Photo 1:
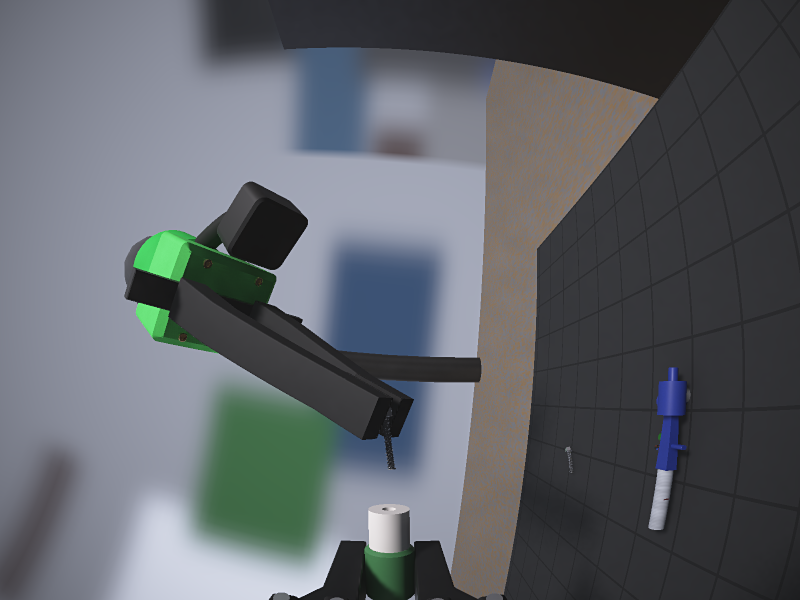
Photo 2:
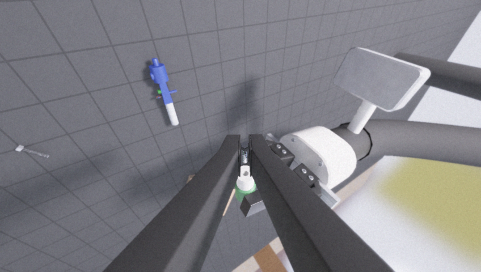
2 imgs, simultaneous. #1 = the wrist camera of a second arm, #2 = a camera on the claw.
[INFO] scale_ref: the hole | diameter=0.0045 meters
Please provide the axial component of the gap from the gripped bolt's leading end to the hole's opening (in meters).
0.0135 m
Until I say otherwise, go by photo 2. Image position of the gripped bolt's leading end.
(245, 161)
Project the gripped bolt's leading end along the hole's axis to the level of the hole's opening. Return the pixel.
(244, 172)
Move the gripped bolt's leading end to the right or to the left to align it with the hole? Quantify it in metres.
Right, 0.0006 m
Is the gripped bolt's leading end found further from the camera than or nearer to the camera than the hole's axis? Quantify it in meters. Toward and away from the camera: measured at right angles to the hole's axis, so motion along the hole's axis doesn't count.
Further, 0.0009 m
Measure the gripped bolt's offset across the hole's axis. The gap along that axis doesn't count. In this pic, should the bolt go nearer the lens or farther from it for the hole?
Nearer
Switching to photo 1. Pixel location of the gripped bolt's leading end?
(391, 469)
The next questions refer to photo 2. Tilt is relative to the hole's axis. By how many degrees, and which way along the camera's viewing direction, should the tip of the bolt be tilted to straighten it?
9° toward the camera
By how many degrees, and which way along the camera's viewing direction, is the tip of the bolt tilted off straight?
9° away from the camera
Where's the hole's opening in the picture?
(245, 173)
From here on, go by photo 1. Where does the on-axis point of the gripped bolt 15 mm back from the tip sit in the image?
(386, 424)
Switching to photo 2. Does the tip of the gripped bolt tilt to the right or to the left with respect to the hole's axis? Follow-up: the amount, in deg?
Right, 1°
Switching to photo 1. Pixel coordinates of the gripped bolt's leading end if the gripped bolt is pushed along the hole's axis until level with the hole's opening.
(392, 509)
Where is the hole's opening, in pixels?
(388, 509)
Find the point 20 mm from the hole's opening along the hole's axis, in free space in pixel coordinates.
(388, 450)
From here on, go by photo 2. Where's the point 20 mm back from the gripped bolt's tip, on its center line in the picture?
(244, 145)
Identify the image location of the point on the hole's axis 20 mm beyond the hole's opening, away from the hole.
(245, 156)
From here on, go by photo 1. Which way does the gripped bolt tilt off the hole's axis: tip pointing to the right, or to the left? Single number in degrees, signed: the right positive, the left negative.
6
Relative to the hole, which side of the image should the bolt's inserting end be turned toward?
Left
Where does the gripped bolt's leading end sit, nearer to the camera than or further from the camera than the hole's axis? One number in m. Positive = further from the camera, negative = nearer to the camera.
-0.0001
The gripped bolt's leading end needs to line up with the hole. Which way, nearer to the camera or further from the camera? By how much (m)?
Further, 0.0001 m
